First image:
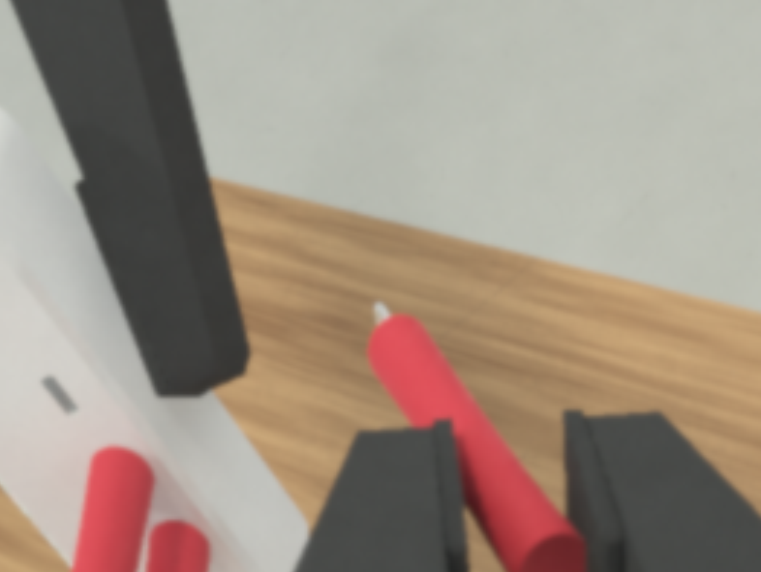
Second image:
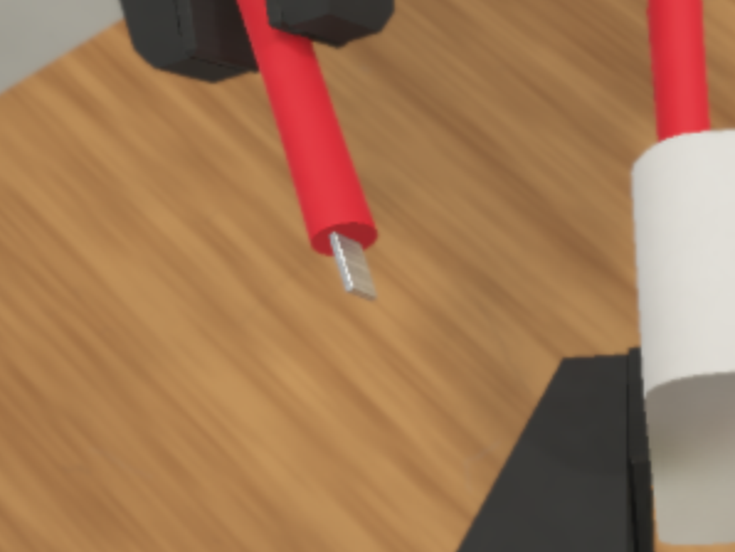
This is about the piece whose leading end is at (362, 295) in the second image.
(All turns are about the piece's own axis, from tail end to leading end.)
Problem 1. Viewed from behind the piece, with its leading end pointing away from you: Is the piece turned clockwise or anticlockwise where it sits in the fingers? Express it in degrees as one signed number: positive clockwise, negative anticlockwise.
-5
